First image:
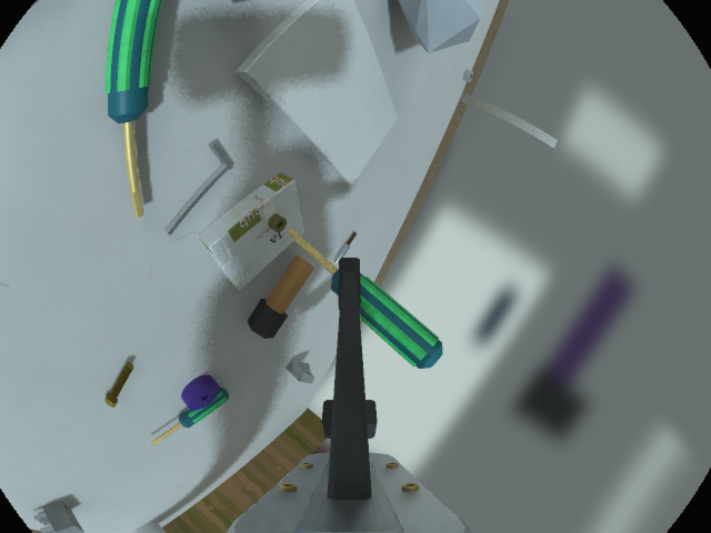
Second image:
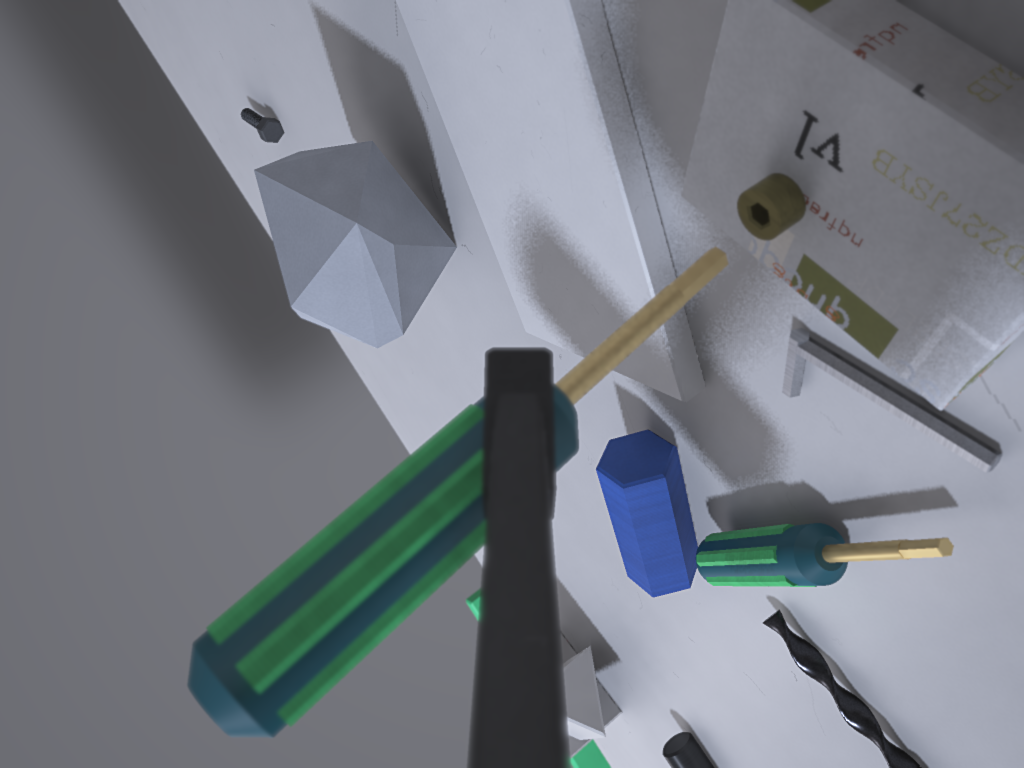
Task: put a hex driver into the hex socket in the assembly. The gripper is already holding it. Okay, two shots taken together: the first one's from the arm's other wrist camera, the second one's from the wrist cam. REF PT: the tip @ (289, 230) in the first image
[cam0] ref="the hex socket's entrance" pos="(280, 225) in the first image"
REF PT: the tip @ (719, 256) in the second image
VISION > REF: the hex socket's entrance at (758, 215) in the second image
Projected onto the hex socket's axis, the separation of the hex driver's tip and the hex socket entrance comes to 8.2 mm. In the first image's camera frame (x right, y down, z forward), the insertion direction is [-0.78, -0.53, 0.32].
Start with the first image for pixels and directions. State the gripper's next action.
Tilt the hex driver's back end 6° toward the top of the picture and 3° further from the camera, pivoting on its tip. Shift the hex driver 2.4 mm further from the camera. Then slide it straight in.
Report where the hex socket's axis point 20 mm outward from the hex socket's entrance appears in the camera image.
(308, 244)
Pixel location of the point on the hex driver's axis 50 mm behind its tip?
(365, 298)
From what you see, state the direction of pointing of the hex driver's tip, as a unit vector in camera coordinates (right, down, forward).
[-0.70, -0.60, 0.37]
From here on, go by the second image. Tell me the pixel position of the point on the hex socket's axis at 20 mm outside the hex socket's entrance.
(658, 283)
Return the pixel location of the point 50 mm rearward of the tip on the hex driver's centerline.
(465, 482)
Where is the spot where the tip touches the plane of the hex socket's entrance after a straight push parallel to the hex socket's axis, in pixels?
(758, 229)
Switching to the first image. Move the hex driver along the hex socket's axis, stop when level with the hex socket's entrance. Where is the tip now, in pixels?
(278, 223)
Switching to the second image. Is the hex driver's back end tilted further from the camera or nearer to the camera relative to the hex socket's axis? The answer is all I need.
nearer
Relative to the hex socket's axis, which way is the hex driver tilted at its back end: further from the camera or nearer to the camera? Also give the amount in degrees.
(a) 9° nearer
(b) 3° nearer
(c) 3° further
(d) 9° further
b
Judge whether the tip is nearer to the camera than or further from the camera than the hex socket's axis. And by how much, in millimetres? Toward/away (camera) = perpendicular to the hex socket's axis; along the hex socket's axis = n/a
further, 1.7 mm
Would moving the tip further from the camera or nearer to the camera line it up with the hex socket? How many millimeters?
nearer, 1.7 mm
